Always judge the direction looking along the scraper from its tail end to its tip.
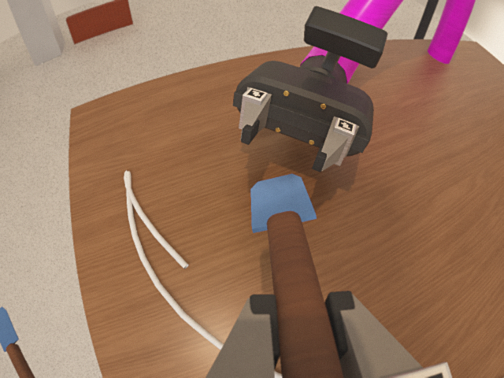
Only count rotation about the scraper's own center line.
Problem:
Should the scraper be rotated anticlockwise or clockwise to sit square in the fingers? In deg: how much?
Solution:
clockwise, 16°
